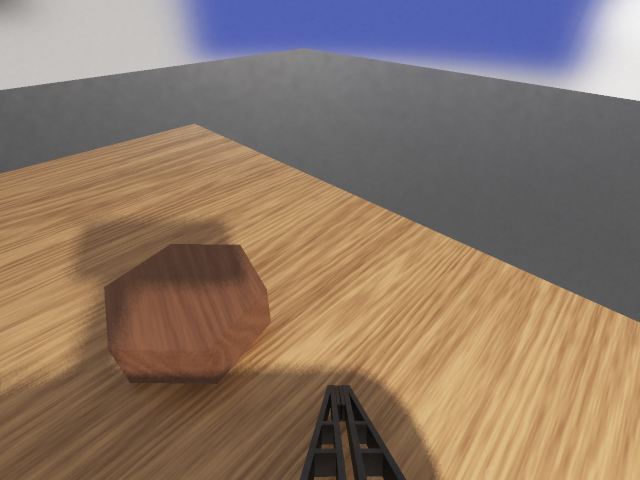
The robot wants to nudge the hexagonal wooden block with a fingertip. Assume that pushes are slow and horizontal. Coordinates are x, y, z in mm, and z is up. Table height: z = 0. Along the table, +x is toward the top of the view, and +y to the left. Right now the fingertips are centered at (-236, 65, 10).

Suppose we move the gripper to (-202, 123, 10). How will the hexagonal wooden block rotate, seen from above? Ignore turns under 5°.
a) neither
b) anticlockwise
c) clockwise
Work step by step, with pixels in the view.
The push goes from (338, 392) to (221, 327).
In the view, it goes mostly left.
The center of mass is at (191, 305). Projected to the push's height, it's at (193, 310).
The push's line passes through the center of mass.
Pushing left, through the center of mass, slides it with almost no turn.
Answer: a

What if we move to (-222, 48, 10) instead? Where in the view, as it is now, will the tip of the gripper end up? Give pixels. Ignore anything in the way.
(373, 364)
